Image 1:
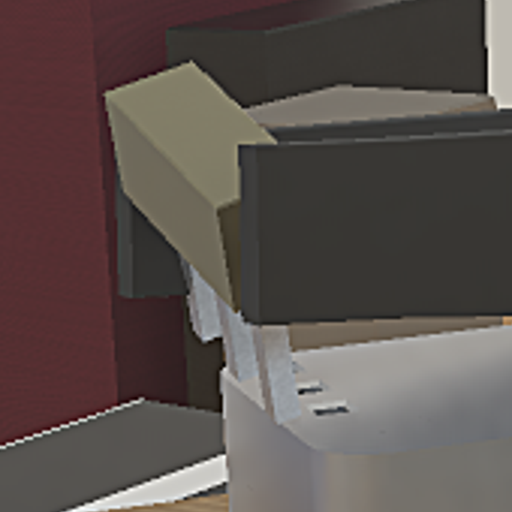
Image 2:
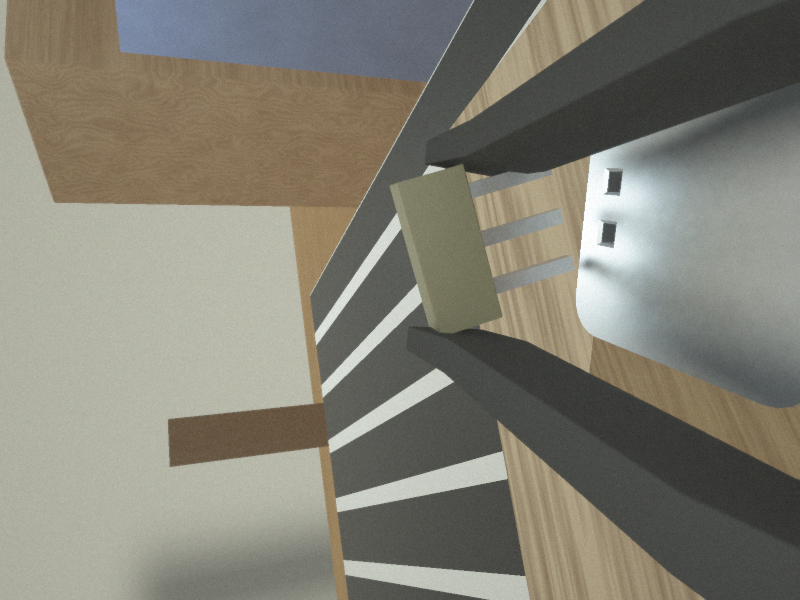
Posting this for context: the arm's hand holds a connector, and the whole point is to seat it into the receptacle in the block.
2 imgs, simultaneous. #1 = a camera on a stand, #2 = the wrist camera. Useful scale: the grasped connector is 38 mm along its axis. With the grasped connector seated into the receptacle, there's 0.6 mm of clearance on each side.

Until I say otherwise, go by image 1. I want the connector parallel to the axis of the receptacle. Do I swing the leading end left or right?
Left
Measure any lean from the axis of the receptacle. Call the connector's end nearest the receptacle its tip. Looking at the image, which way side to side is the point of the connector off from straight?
Right
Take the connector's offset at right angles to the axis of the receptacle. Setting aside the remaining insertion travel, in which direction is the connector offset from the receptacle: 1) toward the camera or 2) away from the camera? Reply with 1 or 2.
1
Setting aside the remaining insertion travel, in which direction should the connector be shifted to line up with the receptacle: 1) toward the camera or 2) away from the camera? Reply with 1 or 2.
2
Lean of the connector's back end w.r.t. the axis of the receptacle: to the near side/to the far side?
Near side
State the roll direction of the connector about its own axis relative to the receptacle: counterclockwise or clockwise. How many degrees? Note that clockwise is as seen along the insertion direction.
6.4° counterclockwise
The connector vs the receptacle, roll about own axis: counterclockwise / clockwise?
Counterclockwise
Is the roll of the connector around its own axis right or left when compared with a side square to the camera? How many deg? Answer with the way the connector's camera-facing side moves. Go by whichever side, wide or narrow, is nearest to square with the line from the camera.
19.0° right
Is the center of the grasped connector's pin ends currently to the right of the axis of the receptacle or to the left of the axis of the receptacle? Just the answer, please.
Left
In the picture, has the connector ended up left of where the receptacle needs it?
Yes
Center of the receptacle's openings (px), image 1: (306, 387)
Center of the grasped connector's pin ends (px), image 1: (245, 371)
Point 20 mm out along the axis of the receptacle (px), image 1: (299, 247)
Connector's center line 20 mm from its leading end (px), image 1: (224, 247)
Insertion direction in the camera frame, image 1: [0.08, 0.96, 0.27]
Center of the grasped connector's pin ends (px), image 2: (559, 215)
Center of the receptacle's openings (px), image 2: (612, 181)
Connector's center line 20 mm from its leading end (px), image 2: (483, 238)
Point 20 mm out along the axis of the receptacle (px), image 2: (538, 178)
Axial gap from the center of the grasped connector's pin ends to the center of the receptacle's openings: 6 mm
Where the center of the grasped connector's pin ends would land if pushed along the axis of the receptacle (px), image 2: (578, 215)
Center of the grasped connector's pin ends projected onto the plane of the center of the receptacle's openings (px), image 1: (248, 412)
